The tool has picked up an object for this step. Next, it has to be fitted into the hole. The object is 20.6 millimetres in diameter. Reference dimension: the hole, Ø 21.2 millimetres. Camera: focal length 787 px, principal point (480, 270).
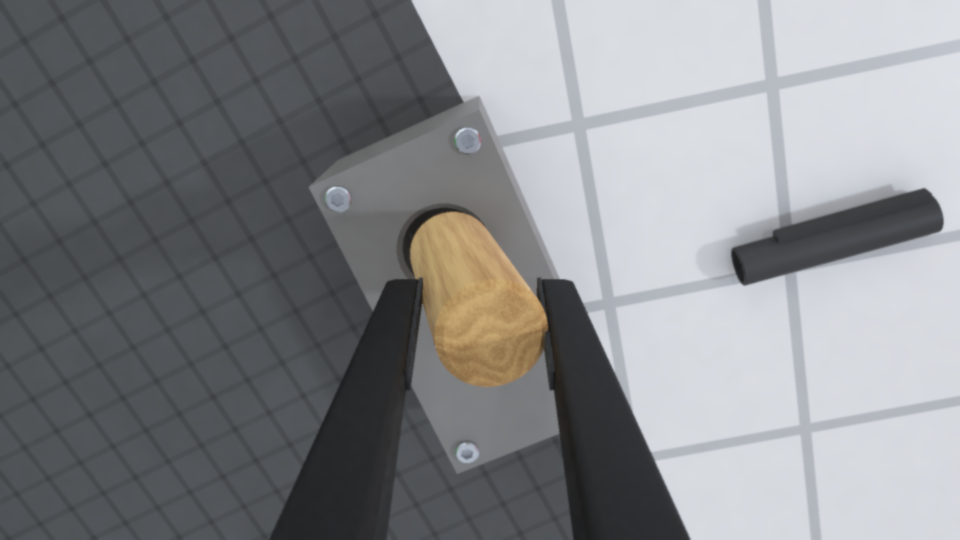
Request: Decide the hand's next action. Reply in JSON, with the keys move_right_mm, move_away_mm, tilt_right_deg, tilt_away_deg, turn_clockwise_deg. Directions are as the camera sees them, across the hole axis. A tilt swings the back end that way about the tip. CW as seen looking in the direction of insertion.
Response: {"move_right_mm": -1.8, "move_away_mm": 0.3, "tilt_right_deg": -9, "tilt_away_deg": 2, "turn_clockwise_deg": 0}
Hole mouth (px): (444, 250)
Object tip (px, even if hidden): (451, 251)
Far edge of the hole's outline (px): (438, 290)
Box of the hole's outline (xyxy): [402, 208, 486, 290]
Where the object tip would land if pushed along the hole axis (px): (451, 250)
